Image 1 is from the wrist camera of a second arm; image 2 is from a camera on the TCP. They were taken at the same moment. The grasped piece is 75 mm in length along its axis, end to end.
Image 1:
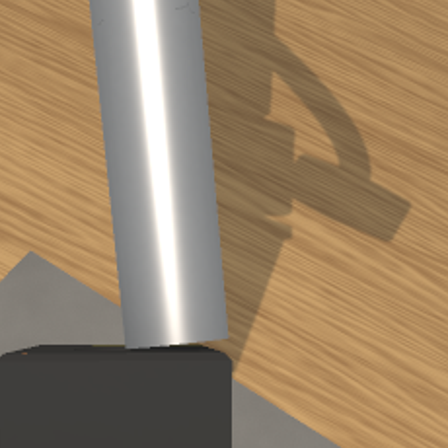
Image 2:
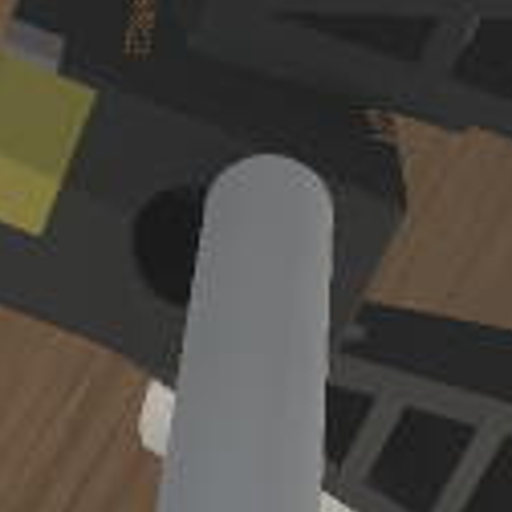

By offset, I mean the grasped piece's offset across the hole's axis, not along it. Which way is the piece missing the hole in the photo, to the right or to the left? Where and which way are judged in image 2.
It's missing it to the right.

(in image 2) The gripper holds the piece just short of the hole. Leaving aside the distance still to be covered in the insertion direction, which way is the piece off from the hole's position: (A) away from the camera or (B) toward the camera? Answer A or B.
B

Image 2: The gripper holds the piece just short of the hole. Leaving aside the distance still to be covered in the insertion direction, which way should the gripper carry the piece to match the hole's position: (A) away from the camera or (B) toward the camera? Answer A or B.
A

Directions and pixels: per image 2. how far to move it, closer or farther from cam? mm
farther, 3.3 mm

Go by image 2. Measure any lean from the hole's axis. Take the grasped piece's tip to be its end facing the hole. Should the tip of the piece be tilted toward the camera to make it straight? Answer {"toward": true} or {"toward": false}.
{"toward": false}

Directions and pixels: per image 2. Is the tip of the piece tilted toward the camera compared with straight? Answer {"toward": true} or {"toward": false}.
{"toward": true}

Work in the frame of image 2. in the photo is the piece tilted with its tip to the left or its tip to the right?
right
